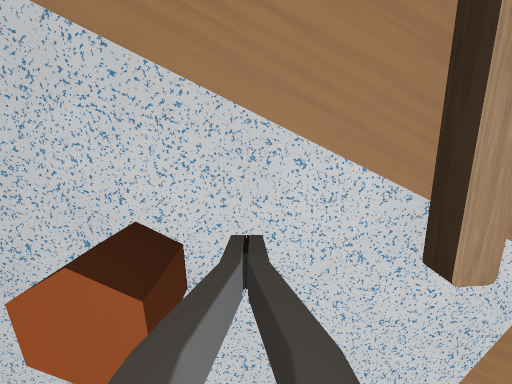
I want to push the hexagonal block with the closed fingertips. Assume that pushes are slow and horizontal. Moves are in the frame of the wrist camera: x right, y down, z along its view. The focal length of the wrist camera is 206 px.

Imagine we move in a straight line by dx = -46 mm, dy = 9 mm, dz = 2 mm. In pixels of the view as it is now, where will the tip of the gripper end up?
(163, 266)

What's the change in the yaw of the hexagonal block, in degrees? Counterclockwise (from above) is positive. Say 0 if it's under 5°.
0
